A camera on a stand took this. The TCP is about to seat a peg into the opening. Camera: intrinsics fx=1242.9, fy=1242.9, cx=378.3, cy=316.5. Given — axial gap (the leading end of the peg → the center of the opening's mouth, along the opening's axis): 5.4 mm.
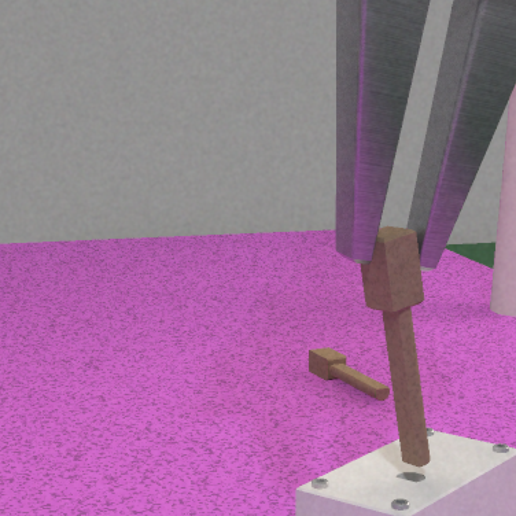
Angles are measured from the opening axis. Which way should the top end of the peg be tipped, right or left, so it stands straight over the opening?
It should be tipped right.
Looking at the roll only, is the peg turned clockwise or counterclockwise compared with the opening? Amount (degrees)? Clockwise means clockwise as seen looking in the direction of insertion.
15 degrees clockwise
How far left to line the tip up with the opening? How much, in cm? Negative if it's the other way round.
+0.2
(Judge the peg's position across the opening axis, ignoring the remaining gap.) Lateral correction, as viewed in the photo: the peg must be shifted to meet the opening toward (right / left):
Left
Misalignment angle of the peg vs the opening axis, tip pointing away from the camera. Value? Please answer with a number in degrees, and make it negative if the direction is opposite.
+5
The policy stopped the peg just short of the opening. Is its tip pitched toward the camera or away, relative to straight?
Its tip is pitched away from the camera.
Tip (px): (416, 462)
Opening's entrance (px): (410, 477)
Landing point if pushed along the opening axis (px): (415, 478)
